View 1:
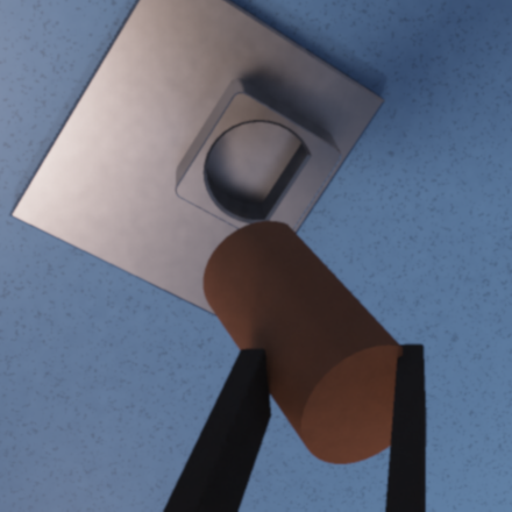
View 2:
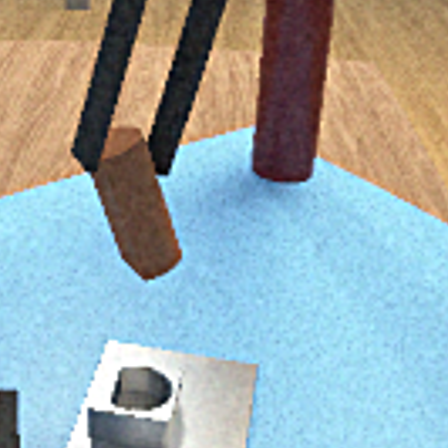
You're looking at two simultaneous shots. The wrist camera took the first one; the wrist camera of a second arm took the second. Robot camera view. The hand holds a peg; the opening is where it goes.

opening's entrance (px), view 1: (259, 173)
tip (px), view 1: (259, 272)
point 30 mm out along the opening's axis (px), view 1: (268, 210)
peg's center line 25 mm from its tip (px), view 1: (306, 331)
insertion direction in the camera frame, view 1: [-0.23, -0.37, 0.90]
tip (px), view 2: (149, 261)
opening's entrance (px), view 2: (136, 387)
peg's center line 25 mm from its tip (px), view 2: (129, 205)
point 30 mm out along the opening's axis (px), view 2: (140, 329)
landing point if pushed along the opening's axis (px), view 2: (142, 379)
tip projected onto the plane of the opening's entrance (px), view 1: (244, 188)
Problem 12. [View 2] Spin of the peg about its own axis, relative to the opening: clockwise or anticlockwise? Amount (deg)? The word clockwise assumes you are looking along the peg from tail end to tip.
37° anticlockwise
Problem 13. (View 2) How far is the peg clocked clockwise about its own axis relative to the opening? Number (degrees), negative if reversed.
-37
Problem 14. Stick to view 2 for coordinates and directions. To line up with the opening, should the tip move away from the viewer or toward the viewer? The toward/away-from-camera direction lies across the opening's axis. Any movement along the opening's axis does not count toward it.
toward
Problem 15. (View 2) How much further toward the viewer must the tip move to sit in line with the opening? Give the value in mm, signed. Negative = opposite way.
5.6
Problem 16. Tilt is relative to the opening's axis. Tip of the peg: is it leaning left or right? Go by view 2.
Right.
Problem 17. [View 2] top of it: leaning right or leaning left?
left
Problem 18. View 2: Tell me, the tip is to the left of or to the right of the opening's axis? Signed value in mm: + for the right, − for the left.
2.1
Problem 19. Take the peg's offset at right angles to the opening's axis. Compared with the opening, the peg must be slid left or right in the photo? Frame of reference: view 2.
Left
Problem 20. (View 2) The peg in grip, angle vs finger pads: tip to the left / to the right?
right
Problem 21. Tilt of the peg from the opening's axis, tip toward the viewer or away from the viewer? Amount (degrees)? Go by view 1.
10° toward
